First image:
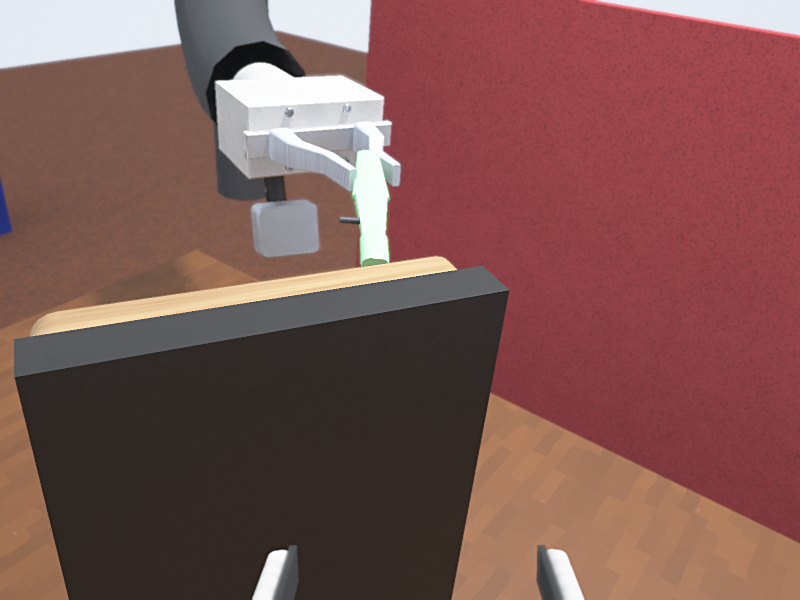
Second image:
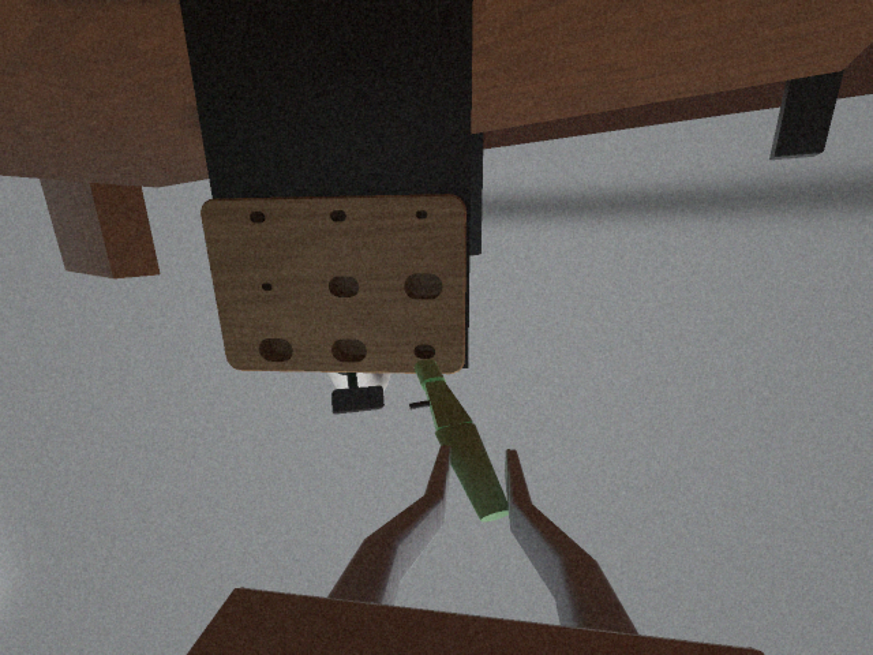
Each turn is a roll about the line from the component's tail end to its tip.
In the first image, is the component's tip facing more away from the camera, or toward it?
toward
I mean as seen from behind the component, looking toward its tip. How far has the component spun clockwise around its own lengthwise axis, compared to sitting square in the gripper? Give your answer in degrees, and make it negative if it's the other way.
3
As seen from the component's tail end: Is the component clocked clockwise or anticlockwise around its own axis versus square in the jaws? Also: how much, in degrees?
3 degrees clockwise
